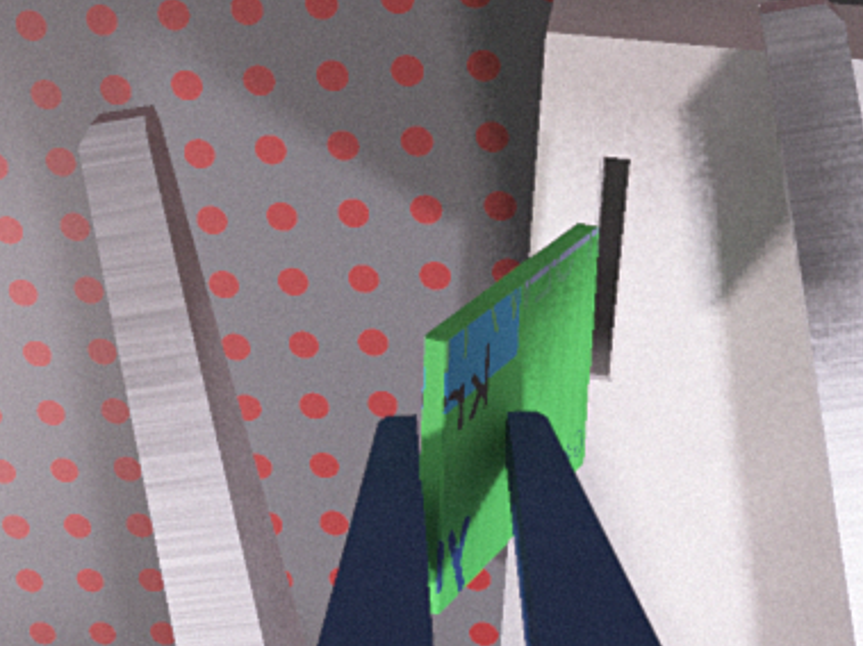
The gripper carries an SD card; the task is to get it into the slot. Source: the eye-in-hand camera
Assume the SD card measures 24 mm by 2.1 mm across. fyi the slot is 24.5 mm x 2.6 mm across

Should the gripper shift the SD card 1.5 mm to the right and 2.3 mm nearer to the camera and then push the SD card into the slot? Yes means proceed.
No. Swing the SD card's back end 19 degrees to the right and 6 degrees further from the camera, pivoting on its leading end. Turn it 3 degrees clockwise, as seen from its back end. Then make that move, and guide it straight in.
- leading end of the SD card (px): (581, 343)
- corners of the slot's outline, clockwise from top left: (603, 157), (630, 160), (609, 378), (584, 375)
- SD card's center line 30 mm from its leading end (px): (441, 468)
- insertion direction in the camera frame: [0.18, -0.39, 0.90]
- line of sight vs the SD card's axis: 30 degrees
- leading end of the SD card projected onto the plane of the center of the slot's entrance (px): (588, 288)
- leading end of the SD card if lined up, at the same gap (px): (600, 325)
